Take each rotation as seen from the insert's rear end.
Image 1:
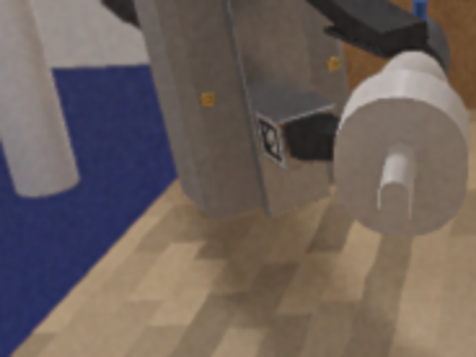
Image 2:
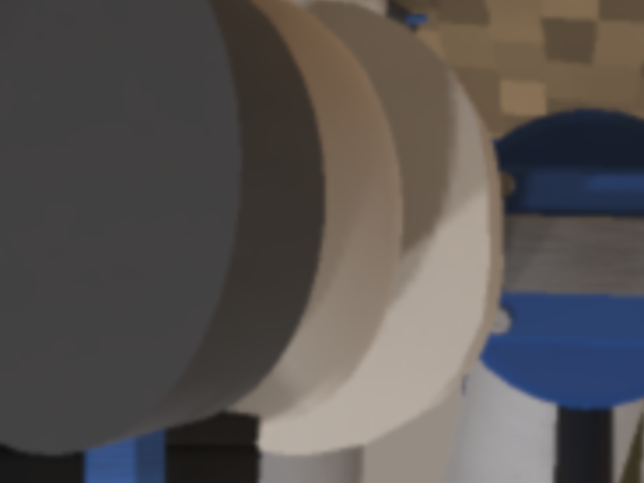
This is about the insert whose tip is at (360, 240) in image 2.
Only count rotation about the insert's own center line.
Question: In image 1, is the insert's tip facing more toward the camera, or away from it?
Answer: toward
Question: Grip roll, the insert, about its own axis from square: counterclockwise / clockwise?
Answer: counterclockwise
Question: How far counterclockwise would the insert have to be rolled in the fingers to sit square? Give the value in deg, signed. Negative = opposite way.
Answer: -6
